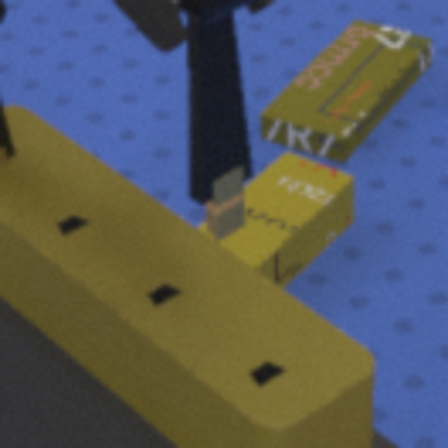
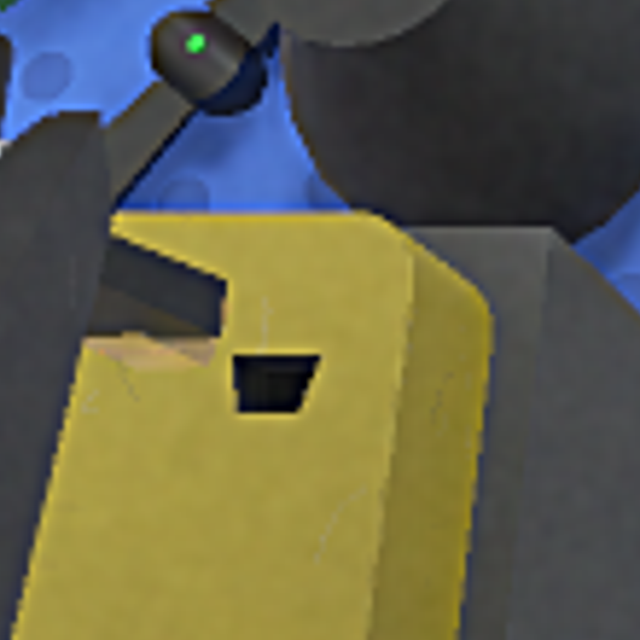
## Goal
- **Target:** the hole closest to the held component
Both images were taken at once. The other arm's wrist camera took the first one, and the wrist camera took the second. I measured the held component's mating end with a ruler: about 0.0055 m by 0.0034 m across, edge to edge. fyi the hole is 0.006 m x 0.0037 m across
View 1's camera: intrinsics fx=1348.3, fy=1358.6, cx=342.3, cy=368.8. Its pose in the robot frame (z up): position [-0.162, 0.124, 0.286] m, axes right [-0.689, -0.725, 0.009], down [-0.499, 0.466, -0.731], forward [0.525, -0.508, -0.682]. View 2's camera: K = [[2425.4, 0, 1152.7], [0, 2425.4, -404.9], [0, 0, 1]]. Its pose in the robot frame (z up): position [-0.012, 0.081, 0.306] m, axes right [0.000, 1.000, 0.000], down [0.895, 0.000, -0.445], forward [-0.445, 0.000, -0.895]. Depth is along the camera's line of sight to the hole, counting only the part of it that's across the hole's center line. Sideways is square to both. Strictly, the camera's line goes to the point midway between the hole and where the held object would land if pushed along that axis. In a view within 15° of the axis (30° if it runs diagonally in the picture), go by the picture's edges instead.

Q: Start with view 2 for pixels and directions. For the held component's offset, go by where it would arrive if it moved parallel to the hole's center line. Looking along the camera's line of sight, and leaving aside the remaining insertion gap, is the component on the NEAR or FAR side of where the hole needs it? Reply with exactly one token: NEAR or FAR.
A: NEAR
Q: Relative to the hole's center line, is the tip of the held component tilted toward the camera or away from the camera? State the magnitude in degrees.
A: 0°
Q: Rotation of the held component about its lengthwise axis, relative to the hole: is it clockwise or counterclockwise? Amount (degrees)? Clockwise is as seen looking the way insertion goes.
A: counterclockwise, 3°
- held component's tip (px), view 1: [224, 229]
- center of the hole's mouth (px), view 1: [265, 372]
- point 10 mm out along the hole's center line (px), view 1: [263, 326]
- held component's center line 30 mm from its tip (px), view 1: [212, 45]
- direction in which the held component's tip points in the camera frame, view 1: [-0.01, 0.73, 0.68]
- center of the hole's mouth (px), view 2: [272, 383]
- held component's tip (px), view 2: [180, 338]
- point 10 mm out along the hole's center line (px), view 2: [221, 359]
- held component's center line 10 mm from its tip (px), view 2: [111, 305]
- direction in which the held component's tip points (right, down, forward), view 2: [0.00, 0.45, 0.90]
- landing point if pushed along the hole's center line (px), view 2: [342, 415]
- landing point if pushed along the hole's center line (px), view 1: [233, 381]
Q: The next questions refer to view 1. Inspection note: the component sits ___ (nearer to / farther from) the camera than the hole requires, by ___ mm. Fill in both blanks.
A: Nearer to, 1.5 mm
